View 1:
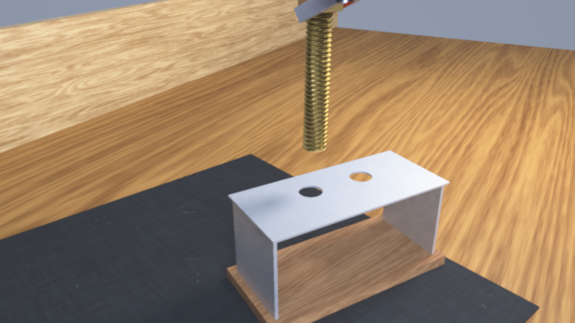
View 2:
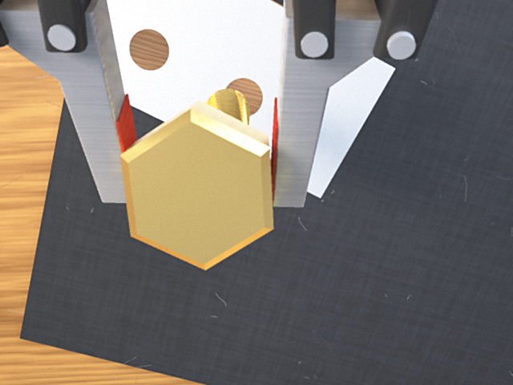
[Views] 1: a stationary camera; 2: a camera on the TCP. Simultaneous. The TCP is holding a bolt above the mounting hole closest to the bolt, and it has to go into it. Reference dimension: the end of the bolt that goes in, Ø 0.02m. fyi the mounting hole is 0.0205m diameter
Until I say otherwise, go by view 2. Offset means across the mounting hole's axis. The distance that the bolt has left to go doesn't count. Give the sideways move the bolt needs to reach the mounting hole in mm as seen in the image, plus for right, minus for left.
+6 mm
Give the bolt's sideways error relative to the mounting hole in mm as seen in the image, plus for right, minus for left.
-6 mm
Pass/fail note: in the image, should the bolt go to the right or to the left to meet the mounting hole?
To the right
